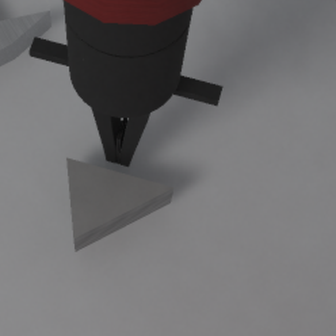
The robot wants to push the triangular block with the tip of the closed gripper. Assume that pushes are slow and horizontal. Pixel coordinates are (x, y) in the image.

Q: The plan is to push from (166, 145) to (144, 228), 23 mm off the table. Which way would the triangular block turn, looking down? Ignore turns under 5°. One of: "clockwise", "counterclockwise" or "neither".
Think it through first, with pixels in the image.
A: In the image, it goes mostly down.
The center of mass is at (104, 201).
The push's line passes right of the center of mass.
Pushing down, right of the center of mass, turns it clockwise.
Answer: clockwise
